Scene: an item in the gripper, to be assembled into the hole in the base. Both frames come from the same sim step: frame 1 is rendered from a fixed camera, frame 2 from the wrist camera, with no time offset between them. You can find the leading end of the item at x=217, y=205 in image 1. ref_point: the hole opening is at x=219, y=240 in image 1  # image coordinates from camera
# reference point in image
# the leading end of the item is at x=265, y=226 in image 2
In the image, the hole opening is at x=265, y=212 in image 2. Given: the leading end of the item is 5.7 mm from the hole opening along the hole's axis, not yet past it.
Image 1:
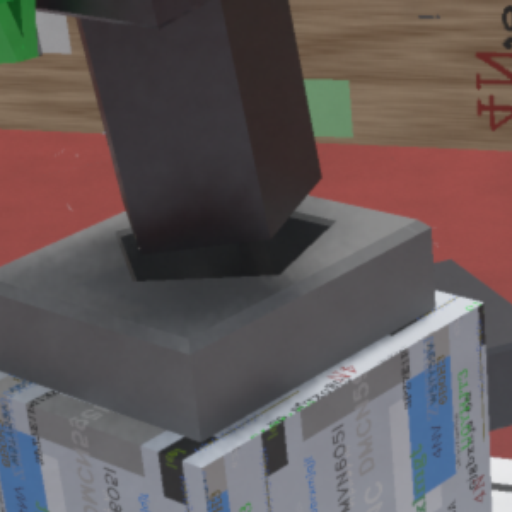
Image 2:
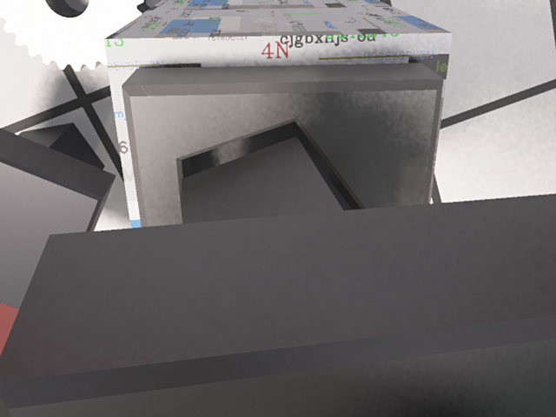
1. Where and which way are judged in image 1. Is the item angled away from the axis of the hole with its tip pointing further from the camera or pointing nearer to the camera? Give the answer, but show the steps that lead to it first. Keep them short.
If it were straight, the item would be seen about 70° from end-on
It's seen about 65° from end-on
Its back end leans 70 - 65 = 5° nearer to the camera, so its tip points further from the camera
So: Further

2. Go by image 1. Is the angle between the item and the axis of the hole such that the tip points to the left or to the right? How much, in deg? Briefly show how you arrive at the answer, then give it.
Tip at x=217, y=205
30 mm back along its center line: x=175, y=22
If it were straight, that would be at x=195, y=13
The difference has a component of 20.4 px to the left
At about 6.81 px/mm, that's 20.4 / 6.81 = 3.0 mm
Its back end leans asin(3.0 / 30) = 6° that way, so its tip points to the right
So: Right, 6 deg

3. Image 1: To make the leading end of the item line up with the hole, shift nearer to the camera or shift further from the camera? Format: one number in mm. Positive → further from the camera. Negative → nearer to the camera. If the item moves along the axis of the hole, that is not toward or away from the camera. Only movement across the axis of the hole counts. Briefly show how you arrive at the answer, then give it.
Image 1: tip at x=217, y=205, hole at x=219, y=240
Image 2: tip at x=265, y=226, hole at x=265, y=212
Let g be the gap along the axis, d the offset away from image 1's camera, and s the offset to the right in image 1
s ≈ 0.2 mm
In image 1 it looks 5.3 mm out along the axis: 0.93 g + 0.36 d = 5.3
In image 2 it looks -0.1 mm across the axis (right is positive): -0.72 d - 0.7 s = -0.1
Solving: g = 5.7 mm, d = -0.1 mm
So: 0.1

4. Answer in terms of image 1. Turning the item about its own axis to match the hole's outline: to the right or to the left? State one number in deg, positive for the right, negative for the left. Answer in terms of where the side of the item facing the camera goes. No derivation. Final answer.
1
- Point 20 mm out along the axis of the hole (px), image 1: x=205, y=116
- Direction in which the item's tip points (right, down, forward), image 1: [0.19, 0.82, 0.54]
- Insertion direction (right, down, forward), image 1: [0.10, 0.88, 0.47]
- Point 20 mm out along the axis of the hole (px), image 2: x=268, y=272
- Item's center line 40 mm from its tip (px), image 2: x=322, y=398
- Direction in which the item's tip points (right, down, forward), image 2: [-0.18, -0.44, 0.88]
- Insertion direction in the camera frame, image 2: [-0.05, -0.44, 0.90]
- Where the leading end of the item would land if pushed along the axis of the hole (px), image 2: x=264, y=211
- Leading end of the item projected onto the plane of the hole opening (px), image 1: x=221, y=240
